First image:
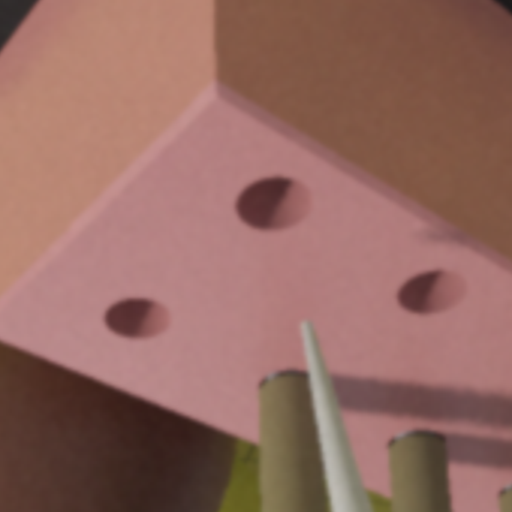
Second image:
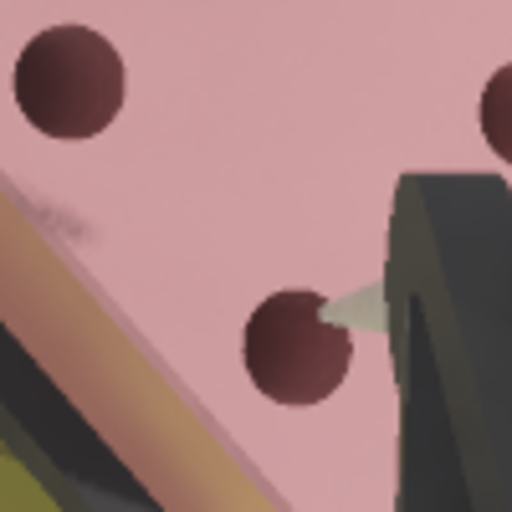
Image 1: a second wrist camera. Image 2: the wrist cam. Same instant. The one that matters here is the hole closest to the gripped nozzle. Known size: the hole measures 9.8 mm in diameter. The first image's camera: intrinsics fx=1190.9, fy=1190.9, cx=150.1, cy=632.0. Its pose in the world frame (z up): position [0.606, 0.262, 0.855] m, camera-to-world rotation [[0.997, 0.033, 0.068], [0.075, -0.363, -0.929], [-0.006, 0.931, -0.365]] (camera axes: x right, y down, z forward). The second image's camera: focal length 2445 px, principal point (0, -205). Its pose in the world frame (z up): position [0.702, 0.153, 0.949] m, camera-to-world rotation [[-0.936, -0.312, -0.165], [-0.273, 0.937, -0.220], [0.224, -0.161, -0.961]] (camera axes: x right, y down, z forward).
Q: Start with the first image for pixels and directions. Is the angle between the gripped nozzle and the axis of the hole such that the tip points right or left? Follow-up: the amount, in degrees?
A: 9.2° left
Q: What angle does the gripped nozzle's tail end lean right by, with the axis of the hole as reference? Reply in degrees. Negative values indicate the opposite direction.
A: 9.2
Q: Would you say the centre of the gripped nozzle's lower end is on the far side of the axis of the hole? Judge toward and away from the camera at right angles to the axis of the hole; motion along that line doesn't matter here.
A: yes
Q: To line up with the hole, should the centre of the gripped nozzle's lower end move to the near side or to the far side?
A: near side
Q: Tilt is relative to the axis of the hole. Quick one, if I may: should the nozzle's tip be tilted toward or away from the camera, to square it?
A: Away
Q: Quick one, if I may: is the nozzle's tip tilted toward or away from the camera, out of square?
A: Toward
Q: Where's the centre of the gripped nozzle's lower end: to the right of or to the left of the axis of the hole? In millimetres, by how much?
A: 3.4 mm right
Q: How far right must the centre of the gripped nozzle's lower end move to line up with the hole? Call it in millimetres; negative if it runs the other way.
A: -3.4
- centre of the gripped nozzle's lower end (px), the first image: (306, 323)
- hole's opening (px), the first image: (274, 204)
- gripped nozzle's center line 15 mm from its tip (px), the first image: (332, 430)
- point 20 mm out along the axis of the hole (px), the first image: (279, 338)
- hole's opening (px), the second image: (297, 347)
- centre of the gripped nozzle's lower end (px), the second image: (327, 313)
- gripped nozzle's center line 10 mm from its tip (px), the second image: (354, 310)
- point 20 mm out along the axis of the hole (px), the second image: (387, 362)
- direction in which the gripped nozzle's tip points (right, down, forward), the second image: [-0.07, 0.23, 0.97]
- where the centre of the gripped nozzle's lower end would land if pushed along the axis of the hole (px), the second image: (261, 305)
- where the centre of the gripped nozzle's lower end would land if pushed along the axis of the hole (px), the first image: (301, 219)
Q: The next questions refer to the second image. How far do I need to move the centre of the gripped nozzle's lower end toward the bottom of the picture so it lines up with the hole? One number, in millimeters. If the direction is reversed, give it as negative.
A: 3.0
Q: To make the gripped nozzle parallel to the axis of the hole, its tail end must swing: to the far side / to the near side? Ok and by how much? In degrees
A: 9.5° to the far side
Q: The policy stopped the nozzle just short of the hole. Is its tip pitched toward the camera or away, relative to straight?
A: Its tip is pitched away from the camera.
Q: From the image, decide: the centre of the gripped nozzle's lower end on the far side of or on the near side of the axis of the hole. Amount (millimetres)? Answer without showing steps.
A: 3.6 mm to the near side
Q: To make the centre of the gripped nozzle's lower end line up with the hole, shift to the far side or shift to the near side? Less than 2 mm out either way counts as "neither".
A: far side
